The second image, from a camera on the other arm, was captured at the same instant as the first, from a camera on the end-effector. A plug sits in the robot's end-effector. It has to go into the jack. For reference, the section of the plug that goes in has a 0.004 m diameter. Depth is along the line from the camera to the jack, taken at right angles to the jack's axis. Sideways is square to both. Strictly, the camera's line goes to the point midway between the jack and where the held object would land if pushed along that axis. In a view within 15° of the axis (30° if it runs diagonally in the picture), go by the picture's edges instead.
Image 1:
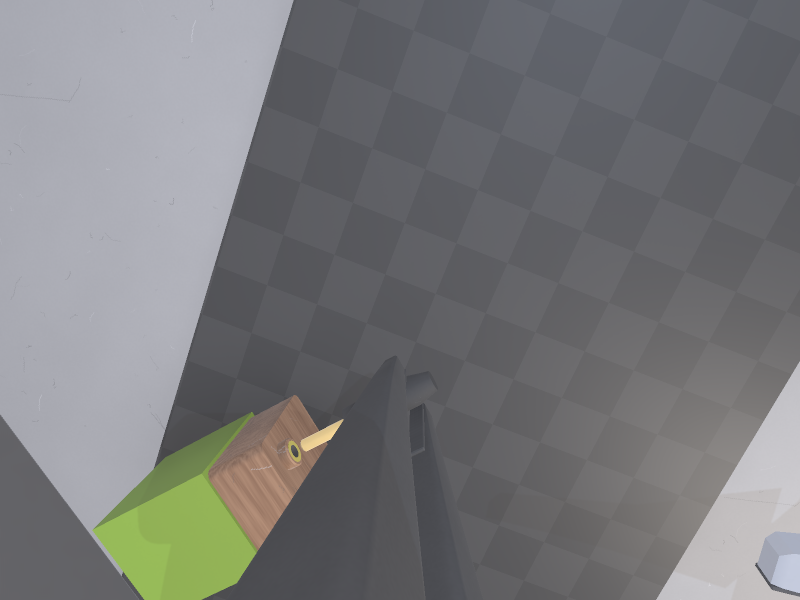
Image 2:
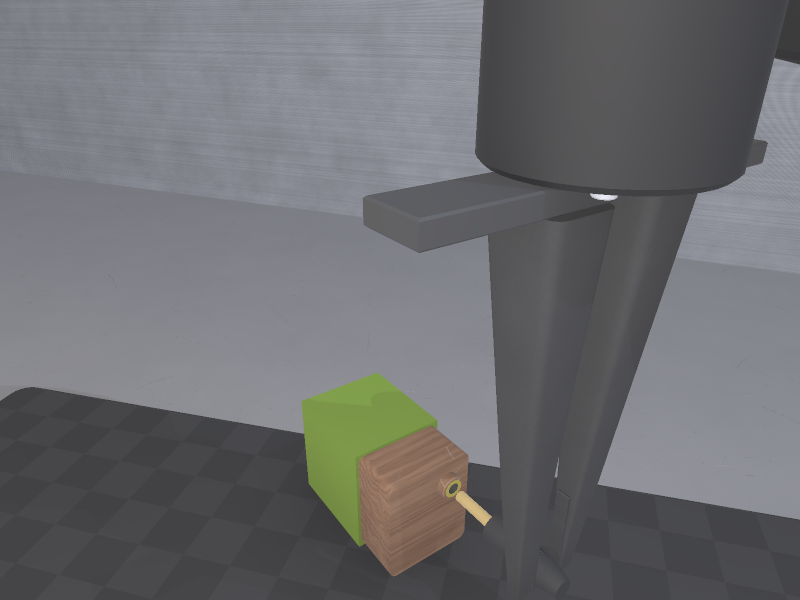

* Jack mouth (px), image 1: (294, 451)
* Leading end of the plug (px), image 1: (302, 446)
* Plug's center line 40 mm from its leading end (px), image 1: (410, 391)
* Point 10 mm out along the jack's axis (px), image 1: (320, 438)
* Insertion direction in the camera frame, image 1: [-0.87, 0.47, 0.14]
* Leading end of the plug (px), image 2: (458, 494)
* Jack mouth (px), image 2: (453, 488)
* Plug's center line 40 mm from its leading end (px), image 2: (542, 571)
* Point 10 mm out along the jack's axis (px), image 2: (471, 505)
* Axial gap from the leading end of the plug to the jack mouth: 3.0 mm
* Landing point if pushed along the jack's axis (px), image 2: (453, 489)
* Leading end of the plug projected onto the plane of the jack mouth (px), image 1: (295, 450)
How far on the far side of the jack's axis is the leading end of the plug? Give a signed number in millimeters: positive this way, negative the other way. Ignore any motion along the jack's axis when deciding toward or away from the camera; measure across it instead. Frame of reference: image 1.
0.5
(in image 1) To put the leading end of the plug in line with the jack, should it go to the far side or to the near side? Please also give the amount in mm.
Near side, 0.5 mm
